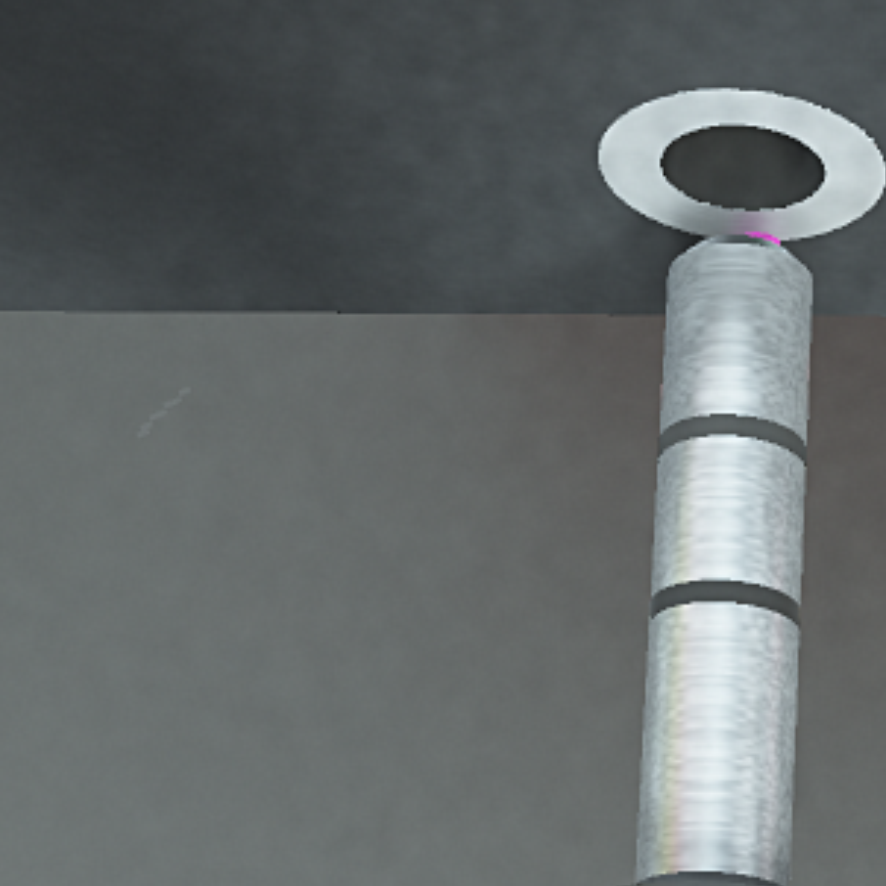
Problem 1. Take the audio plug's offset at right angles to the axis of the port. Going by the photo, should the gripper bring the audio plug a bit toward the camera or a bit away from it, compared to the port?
A bit toward the camera, 3.7 mm.
